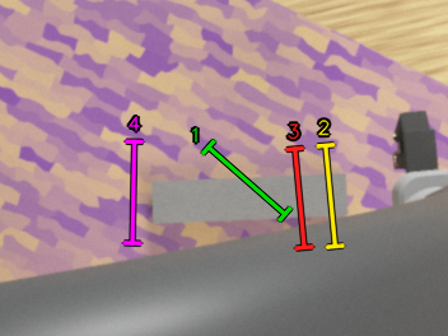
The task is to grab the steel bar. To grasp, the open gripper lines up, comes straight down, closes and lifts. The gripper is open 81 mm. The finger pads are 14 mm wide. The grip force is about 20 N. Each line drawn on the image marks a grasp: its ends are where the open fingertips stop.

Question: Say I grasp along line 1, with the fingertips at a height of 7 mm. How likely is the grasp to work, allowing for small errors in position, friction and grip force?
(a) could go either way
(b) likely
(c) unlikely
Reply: c
